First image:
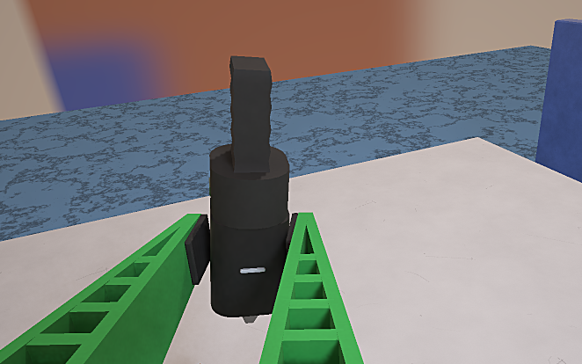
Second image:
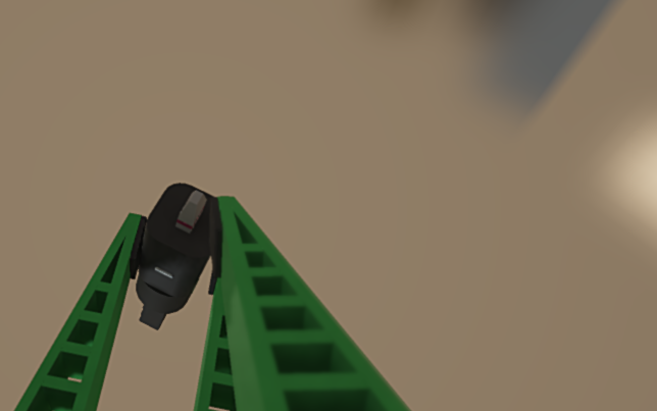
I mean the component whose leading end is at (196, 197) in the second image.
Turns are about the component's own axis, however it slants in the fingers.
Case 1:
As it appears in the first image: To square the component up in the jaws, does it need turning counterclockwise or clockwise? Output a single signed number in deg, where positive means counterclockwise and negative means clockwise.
-14
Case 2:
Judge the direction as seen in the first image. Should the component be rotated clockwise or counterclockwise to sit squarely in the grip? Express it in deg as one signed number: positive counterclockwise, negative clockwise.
-14
